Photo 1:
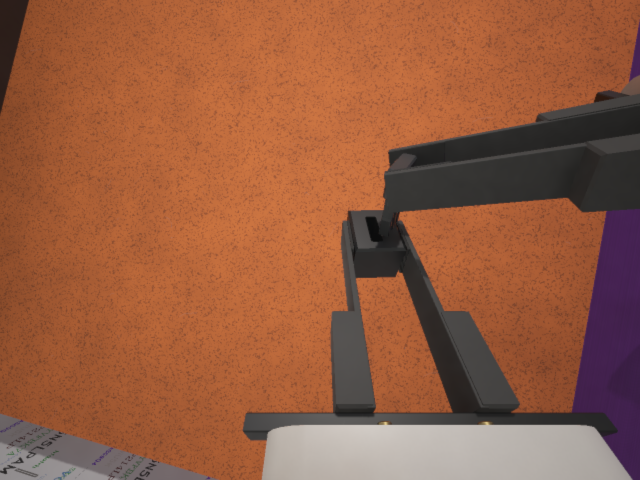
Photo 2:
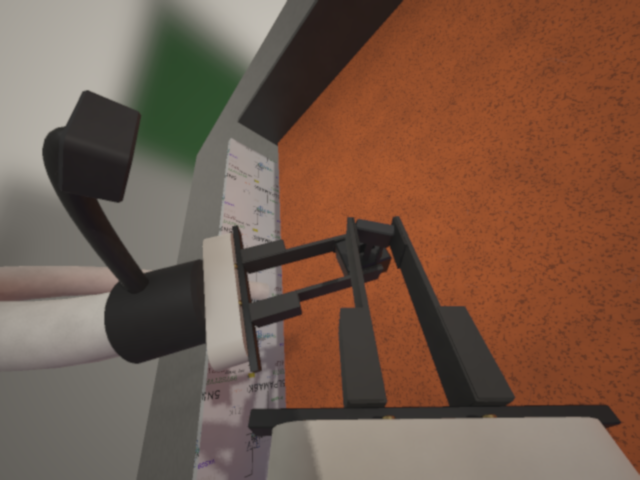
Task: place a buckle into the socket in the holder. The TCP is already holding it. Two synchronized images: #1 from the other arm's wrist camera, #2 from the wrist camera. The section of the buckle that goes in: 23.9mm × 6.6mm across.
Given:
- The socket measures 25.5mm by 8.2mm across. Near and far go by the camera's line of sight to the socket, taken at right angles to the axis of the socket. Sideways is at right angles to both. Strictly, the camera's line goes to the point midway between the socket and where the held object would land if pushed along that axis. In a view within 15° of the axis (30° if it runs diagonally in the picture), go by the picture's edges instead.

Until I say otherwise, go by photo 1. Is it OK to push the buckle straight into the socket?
No. Tilt the buckle's tail end 2.7° right and 5.3° closer to the camera, pivoting on its tip. Turn it 33.4° counterclockwise, as seen from its tail end. Shift the buckle 9 mm left and 4 mm closer to the camera. Then push it straight in.

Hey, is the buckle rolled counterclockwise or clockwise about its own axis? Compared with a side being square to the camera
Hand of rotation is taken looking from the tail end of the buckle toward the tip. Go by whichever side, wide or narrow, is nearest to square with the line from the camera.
Clockwise

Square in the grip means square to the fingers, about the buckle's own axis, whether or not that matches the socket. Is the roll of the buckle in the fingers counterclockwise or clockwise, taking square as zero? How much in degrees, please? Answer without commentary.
Clockwise, 15.2°
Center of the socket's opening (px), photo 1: x=373, y=228
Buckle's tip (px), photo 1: x=388, y=227
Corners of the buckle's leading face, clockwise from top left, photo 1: x=388, y=217, x=397, y=220, x=387, y=237, x=378, y=233
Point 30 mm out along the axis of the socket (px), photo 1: x=382, y=192
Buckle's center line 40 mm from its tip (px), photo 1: x=401, y=172
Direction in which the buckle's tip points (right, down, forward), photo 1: [0.01, 0.76, 0.65]
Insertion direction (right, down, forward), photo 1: [0.00, 0.69, 0.72]
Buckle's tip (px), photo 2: x=365, y=257
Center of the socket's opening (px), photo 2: x=360, y=248
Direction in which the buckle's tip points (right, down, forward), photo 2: [0.01, 0.55, 0.84]
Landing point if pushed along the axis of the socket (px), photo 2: x=365, y=258
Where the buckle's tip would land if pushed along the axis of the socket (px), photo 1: x=388, y=228
